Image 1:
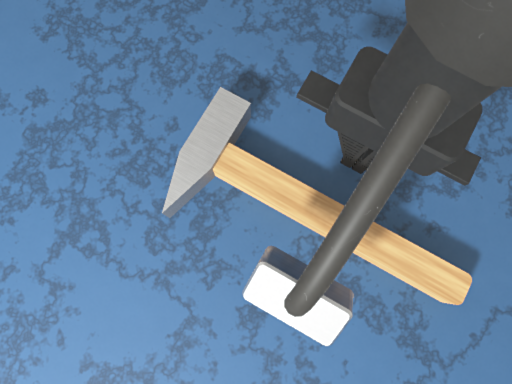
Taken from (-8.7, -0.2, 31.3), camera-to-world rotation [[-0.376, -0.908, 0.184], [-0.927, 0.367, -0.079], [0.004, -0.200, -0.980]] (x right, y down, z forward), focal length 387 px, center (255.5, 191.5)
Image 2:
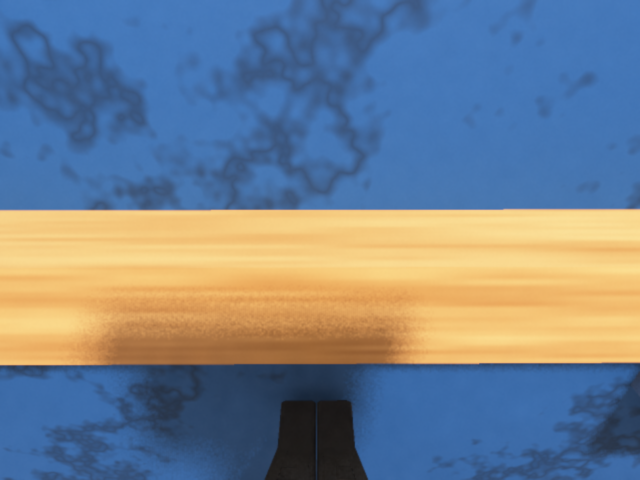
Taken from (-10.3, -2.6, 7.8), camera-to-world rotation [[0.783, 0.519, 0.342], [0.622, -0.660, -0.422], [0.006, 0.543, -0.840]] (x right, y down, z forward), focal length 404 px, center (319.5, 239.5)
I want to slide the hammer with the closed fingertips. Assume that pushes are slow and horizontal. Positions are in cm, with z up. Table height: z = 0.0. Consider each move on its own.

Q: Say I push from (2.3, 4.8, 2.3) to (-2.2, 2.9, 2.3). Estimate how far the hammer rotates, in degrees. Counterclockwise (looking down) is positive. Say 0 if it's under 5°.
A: 22

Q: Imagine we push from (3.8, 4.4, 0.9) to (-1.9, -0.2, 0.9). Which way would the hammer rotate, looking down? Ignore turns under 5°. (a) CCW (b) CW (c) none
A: a

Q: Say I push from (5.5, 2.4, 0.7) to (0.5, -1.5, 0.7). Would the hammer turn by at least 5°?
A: No

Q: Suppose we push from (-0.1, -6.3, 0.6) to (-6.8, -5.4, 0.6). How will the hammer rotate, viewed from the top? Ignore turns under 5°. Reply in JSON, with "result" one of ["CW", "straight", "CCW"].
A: {"result": "CW"}

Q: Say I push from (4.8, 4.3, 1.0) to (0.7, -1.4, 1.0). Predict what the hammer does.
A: It slides along with almost no turn.

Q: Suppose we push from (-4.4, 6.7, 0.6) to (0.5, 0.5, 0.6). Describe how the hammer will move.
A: It slides, and turns clockwise by about 15° (seen from above).

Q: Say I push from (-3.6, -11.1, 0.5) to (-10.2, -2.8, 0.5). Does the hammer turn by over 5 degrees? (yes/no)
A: yes
